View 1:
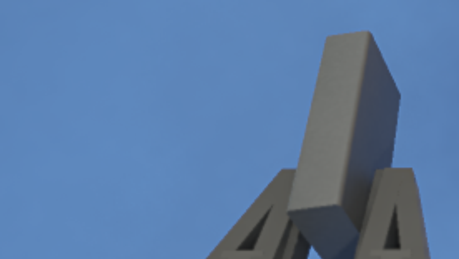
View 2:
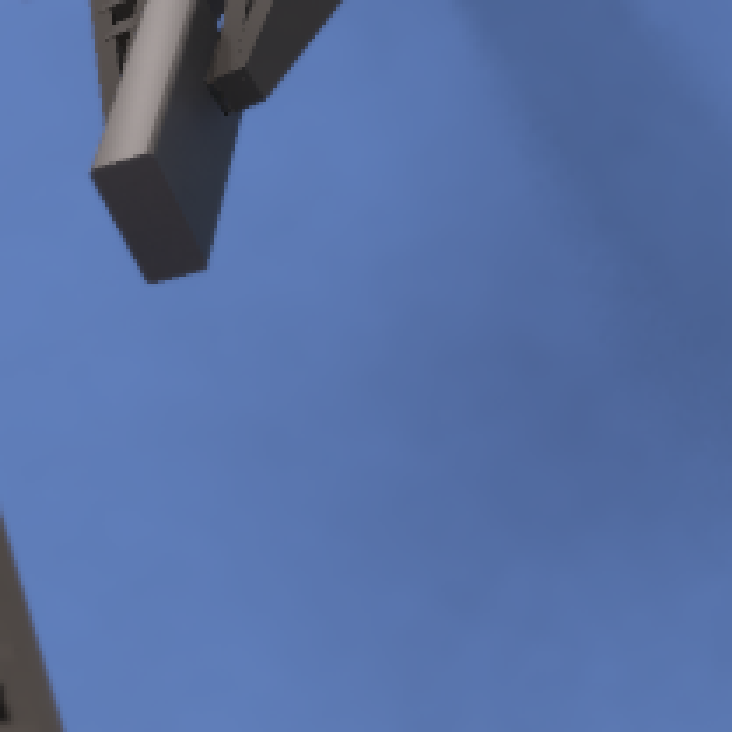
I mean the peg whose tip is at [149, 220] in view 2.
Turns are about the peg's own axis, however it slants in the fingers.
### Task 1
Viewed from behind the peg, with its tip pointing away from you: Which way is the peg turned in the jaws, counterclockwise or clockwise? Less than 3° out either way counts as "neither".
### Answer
Counterclockwise
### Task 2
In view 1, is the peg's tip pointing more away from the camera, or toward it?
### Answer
Away
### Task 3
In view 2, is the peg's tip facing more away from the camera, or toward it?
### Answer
Toward
